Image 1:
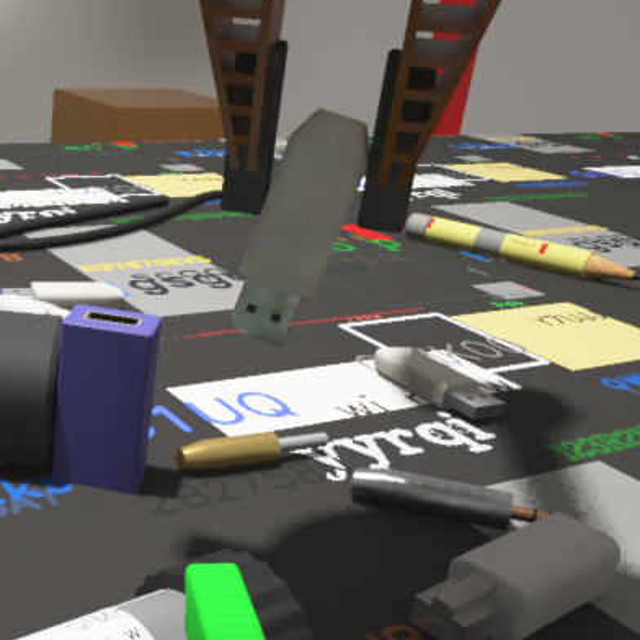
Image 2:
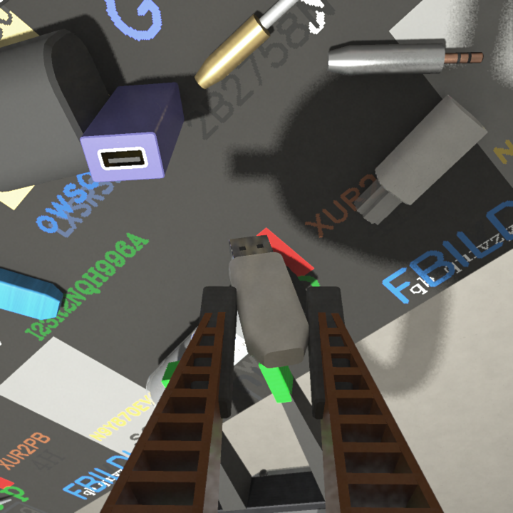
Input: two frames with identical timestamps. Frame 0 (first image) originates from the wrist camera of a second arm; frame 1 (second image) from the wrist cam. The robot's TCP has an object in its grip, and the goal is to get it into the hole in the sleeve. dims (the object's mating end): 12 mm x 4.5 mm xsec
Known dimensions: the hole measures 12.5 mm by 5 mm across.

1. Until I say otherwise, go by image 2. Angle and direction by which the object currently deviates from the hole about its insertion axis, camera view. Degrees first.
4° clockwise

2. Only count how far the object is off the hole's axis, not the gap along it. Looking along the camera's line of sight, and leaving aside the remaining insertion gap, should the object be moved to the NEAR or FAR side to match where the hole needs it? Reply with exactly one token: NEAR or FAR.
NEAR

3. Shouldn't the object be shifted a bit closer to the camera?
Yes

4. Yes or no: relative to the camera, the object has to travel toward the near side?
Yes

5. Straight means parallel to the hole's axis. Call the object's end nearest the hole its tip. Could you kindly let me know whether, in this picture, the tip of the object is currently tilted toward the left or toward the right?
The tip is tilted toward the left.

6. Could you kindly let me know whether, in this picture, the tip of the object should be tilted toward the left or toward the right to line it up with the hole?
The tip should be tilted toward the right.

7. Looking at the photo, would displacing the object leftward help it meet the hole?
Yes
